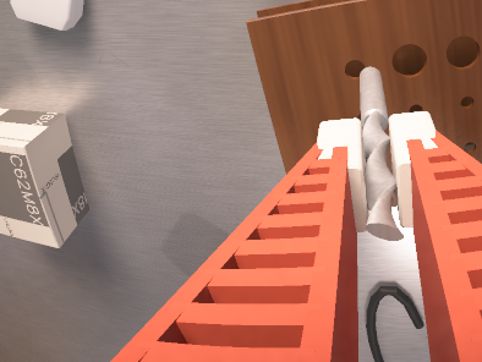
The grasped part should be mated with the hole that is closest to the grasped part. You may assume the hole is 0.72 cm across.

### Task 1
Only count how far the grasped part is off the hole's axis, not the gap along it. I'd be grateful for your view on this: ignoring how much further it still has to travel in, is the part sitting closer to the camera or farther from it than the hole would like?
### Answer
closer
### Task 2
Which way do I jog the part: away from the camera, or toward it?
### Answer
away
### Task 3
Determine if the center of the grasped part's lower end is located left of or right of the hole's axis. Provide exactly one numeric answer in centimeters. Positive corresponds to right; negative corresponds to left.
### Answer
+0.48
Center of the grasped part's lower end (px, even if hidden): (370, 76)
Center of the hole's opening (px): (355, 69)
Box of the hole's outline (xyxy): [344, 59, 365, 79]
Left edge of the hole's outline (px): (344, 70)
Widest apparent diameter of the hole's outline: 21 px
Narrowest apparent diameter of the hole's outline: 19 px
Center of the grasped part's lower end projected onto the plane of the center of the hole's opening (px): (368, 57)
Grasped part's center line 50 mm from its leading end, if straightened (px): (378, 162)
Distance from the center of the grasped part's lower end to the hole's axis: 0.63 cm
